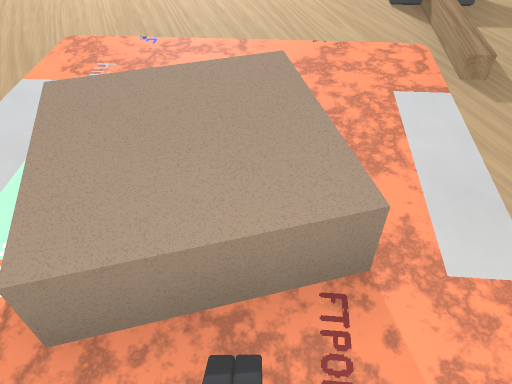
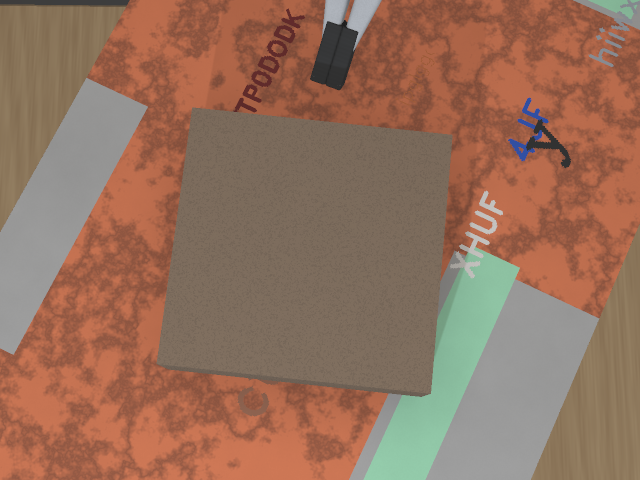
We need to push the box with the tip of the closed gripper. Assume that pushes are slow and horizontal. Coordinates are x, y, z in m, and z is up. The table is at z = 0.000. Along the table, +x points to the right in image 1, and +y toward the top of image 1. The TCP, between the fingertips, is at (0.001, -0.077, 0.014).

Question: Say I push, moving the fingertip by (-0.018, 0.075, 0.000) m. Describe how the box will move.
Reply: It slides along with almost no turn.
